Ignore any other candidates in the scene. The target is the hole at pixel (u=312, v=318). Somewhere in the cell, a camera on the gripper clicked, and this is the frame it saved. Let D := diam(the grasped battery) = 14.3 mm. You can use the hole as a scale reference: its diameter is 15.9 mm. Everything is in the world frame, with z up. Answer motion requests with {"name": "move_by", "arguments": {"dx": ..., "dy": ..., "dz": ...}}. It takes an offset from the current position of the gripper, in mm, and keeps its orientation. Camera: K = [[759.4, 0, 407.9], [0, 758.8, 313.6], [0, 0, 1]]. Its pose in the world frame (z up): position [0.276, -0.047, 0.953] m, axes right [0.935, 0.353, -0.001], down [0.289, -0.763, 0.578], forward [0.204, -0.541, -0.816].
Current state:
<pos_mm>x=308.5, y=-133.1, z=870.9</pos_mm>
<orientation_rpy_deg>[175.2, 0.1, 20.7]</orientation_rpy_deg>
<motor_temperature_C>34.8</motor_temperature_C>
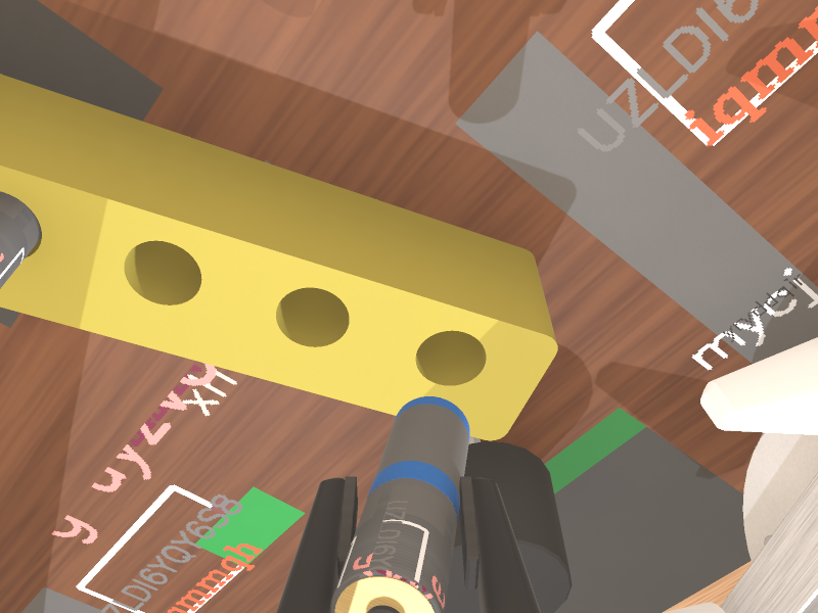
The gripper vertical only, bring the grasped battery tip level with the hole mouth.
{"name": "move_by", "arguments": {"dx": 0.0, "dy": 0.0, "dz": -31.1}}

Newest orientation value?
[175.2, 0.1, 20.7]
